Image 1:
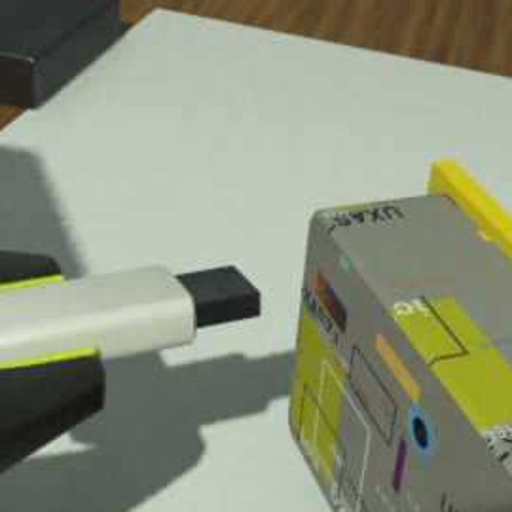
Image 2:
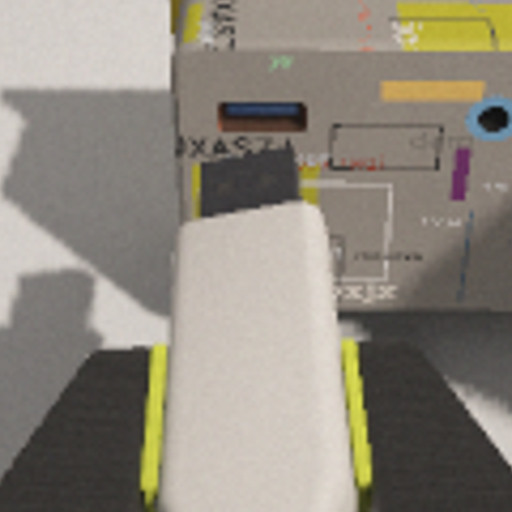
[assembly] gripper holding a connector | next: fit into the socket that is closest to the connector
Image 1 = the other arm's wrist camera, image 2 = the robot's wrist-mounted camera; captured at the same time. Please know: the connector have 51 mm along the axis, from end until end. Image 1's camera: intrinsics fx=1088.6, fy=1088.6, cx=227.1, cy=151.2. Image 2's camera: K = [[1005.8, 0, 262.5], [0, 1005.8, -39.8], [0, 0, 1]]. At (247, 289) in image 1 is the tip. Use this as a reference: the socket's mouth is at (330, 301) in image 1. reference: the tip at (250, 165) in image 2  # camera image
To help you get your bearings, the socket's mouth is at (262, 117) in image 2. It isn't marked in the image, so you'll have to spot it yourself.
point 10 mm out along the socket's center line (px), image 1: (276, 310)
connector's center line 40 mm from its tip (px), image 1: (5, 334)
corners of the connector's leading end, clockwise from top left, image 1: (233, 264), (261, 291), (261, 317), (233, 288)
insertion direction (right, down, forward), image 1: [0.95, -0.11, 0.31]
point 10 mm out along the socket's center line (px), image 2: (260, 165)
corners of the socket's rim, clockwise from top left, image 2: (217, 102), (307, 103), (306, 132), (218, 131)
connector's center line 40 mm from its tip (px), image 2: (256, 457)
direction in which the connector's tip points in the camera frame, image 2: [-0.02, -0.50, 0.87]
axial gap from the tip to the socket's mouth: 15.2 mm
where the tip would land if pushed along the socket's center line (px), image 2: (253, 92)
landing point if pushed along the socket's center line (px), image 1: (331, 276)
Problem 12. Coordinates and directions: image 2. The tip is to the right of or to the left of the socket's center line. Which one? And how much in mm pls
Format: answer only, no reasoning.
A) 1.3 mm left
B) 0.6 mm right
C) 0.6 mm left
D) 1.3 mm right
A
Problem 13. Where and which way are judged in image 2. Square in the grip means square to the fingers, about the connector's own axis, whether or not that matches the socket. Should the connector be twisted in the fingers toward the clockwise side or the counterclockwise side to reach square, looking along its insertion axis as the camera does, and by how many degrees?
the clockwise side, 12 degrees
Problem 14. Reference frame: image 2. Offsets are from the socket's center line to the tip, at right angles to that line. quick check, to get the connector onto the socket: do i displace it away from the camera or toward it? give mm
away from the camera, 4.3 mm
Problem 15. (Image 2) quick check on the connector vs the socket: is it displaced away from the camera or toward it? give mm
toward the camera, 4.3 mm
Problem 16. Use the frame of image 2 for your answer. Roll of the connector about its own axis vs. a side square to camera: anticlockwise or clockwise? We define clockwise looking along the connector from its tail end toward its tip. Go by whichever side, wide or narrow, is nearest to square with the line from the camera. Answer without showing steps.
anticlockwise
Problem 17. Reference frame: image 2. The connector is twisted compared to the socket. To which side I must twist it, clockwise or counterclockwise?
Clockwise
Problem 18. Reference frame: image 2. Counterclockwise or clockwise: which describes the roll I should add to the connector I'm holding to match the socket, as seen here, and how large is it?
Clockwise, 12°.
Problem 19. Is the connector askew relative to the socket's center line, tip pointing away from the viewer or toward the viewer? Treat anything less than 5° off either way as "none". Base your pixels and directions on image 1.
none
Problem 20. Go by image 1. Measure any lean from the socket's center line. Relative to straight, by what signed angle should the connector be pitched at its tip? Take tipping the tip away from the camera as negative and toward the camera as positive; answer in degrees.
+2°
